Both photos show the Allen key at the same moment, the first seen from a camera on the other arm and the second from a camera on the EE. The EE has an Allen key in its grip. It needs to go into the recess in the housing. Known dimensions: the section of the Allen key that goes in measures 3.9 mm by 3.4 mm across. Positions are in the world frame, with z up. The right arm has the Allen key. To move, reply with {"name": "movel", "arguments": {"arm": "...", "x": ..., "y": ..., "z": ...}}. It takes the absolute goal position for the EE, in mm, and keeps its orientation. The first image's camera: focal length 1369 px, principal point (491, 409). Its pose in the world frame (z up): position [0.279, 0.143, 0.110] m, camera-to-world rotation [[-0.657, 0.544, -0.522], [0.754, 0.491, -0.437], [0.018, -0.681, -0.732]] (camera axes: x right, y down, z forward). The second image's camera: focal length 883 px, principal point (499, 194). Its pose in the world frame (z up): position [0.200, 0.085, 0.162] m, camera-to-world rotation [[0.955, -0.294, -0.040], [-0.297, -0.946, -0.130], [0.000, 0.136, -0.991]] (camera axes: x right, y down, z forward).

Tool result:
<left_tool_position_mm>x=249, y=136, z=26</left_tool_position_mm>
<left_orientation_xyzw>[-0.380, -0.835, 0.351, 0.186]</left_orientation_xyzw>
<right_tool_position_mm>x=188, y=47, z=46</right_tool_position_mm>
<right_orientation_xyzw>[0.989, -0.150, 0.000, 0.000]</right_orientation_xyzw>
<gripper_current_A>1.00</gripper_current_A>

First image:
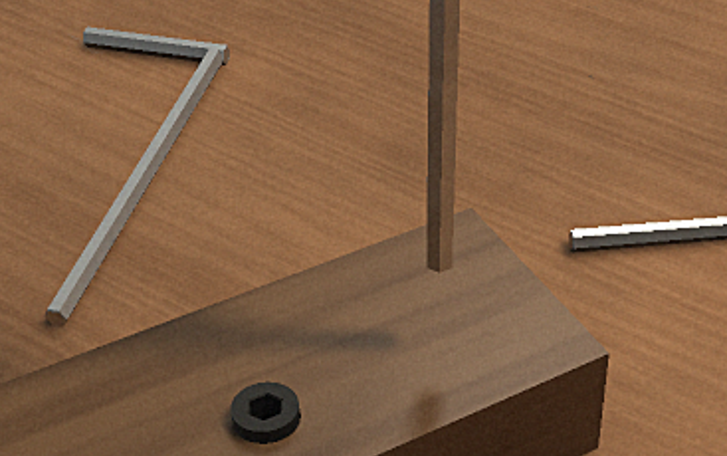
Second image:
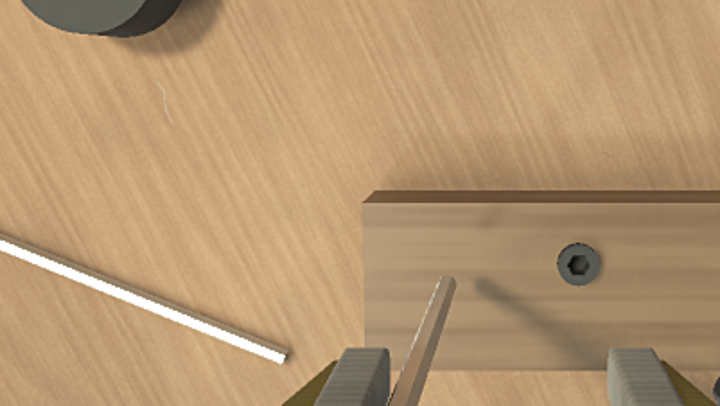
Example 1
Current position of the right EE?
x=188, y=47, z=46
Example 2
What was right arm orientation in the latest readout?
[0.989, -0.150, 0.000, 0.000]
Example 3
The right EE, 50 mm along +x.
{"name": "movel", "arguments": {"arm": "right", "x": 238, "y": 47, "z": 46}}
